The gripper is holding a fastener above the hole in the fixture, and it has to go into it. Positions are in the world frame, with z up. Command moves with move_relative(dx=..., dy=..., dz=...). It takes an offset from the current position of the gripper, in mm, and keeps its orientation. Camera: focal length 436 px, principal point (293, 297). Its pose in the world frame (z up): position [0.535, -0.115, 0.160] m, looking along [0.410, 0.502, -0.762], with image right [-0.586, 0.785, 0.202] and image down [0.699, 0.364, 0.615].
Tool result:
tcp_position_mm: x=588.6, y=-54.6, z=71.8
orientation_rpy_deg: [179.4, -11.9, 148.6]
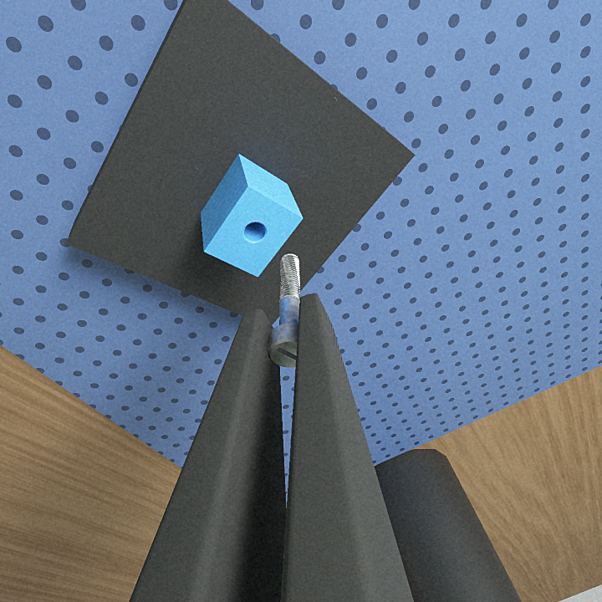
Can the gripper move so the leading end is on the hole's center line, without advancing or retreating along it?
move_relative(dx=-1.4, dy=-13.8, dz=0.0)

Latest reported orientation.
[179.4, -11.9, 148.6]

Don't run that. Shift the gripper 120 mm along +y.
move_relative(dx=0.0, dy=120.0, dz=0.0)
